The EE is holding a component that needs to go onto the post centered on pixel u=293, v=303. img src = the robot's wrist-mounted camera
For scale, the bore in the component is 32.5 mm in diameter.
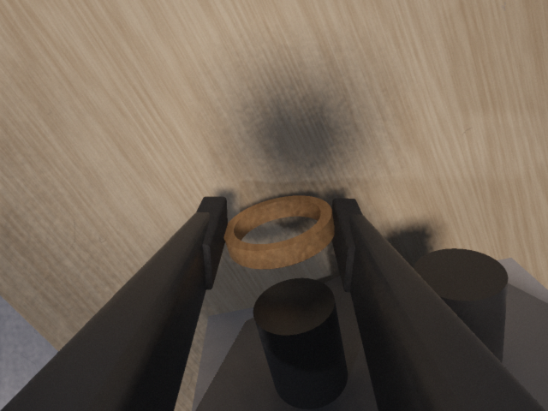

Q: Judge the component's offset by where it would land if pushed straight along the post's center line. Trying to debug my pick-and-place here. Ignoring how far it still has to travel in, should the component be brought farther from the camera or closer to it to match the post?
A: Closer
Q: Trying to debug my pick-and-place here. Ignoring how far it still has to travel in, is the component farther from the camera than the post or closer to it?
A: Farther
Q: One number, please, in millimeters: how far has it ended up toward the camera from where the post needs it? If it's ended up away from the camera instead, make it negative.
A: -28.3 mm
